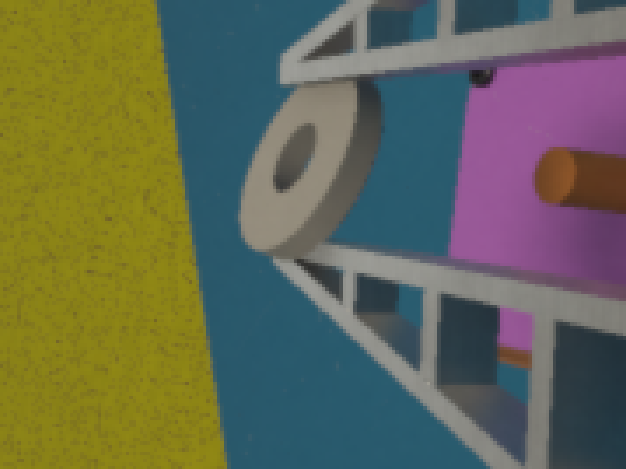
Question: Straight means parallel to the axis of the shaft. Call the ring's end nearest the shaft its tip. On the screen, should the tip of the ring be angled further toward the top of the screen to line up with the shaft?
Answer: Yes
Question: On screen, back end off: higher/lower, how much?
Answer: Higher, 16°
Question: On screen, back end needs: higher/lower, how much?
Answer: Lower, 16°
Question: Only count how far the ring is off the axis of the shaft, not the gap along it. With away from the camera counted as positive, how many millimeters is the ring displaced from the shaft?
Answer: 2 mm
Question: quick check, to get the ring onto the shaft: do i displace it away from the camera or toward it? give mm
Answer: toward the camera, 2 mm
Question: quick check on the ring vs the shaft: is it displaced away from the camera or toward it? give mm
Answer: away from the camera, 2 mm
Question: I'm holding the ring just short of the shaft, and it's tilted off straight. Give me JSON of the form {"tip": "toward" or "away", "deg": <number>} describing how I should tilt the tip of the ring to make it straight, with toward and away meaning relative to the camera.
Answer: {"tip": "away", "deg": 2}
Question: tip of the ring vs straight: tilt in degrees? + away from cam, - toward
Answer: -2°
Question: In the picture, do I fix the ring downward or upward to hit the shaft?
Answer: Fix it upward in the picture.
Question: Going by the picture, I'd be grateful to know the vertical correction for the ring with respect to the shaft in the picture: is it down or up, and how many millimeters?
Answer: Up, 4 mm
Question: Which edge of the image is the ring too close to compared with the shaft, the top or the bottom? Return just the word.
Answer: bottom
